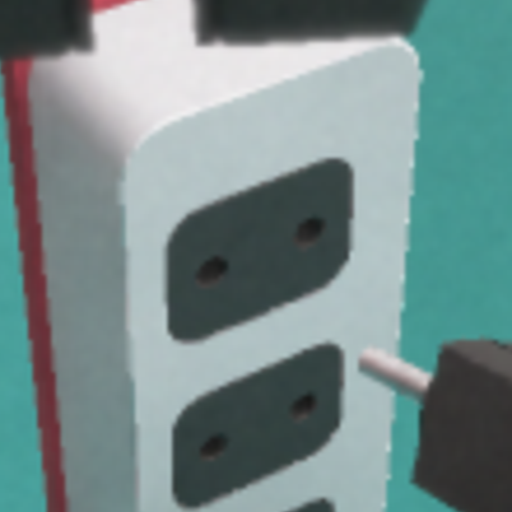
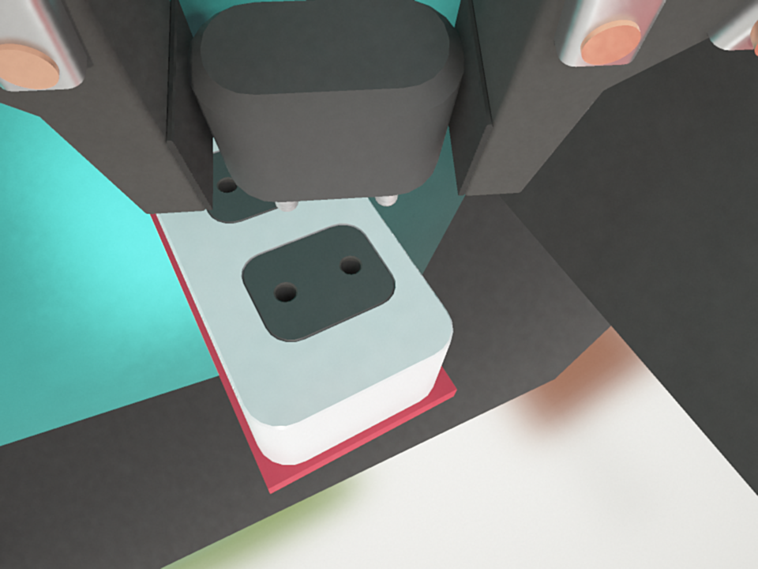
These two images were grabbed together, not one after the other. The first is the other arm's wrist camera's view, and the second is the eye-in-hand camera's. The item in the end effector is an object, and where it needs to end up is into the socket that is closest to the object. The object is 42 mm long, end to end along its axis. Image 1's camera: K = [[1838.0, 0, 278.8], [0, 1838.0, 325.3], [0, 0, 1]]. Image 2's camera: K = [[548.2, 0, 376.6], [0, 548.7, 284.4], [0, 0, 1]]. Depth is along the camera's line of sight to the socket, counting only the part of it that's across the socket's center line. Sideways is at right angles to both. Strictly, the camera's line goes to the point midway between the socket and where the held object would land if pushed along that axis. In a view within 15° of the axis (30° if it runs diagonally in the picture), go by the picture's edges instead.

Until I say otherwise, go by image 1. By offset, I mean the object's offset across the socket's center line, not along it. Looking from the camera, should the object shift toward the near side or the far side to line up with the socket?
Far side
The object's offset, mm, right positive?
5.5 mm
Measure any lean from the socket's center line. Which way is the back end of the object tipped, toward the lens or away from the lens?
Toward the lens
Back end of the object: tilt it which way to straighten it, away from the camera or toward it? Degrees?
Away from the camera, 6.4°
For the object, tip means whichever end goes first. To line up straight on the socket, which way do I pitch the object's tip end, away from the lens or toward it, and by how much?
Toward the lens, 6.4°
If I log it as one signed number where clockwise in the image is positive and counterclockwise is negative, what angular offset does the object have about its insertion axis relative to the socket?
23.5°
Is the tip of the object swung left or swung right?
It's swung left.
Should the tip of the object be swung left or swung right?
It should be swung right.
